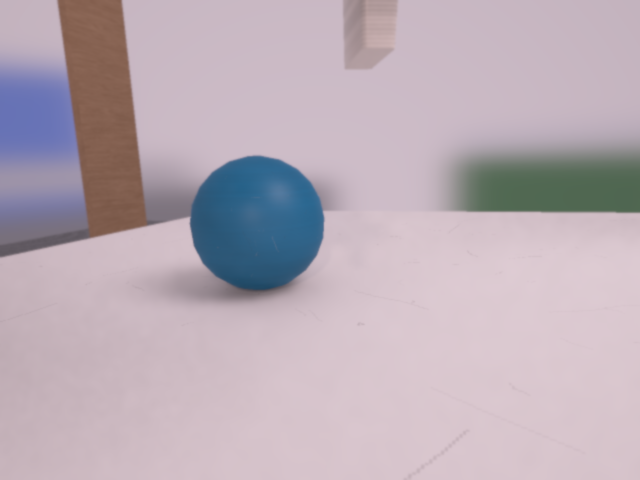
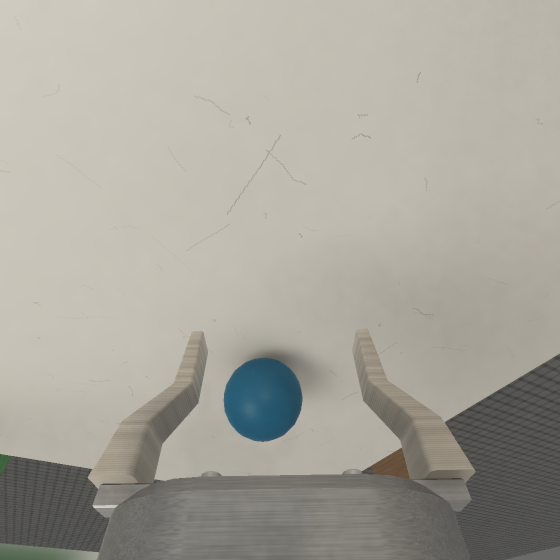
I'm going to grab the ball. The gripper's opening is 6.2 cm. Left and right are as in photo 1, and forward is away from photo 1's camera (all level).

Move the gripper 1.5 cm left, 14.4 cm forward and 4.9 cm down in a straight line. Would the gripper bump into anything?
Yes
